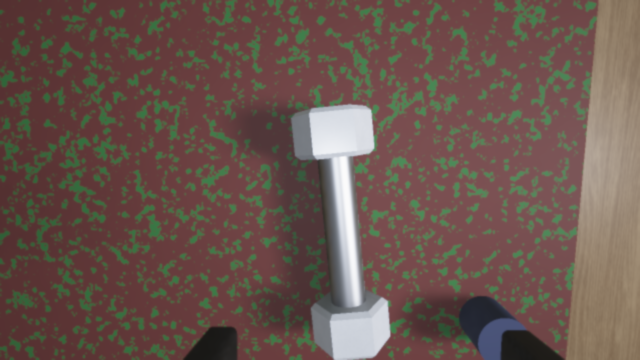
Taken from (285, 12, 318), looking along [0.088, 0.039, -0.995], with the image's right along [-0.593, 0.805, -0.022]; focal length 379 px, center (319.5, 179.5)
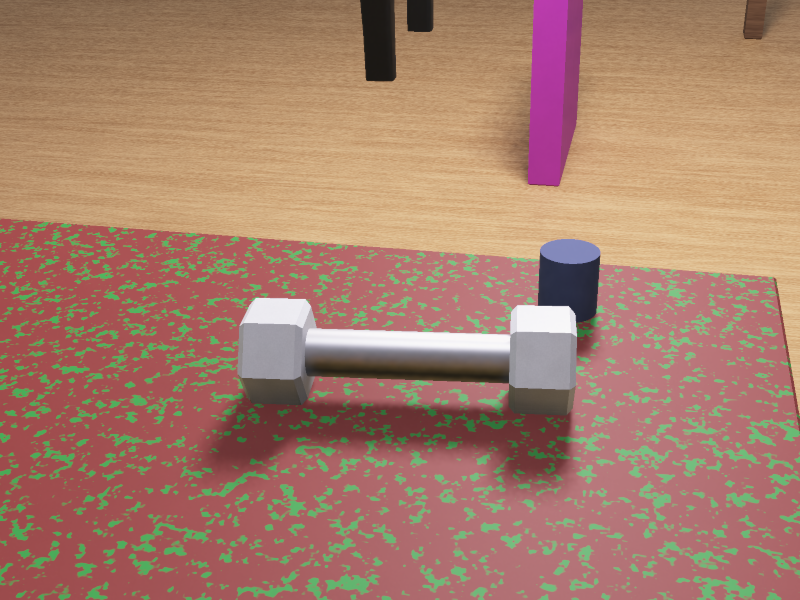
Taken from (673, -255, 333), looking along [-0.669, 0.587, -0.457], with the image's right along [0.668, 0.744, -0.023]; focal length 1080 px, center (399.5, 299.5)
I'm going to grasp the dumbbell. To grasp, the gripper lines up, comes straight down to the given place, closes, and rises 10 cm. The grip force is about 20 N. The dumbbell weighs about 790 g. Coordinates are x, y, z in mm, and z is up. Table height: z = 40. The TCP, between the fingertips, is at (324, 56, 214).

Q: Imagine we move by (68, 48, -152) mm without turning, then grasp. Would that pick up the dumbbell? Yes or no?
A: No

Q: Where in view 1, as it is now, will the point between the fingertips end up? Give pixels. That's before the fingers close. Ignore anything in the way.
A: (342, 345)

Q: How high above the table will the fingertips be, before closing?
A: 22 mm

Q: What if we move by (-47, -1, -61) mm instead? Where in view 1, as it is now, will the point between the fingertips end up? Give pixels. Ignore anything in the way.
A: (417, 189)

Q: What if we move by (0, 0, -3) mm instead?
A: (366, 341)

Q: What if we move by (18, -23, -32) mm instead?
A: (280, 303)

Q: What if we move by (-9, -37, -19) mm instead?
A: (289, 231)
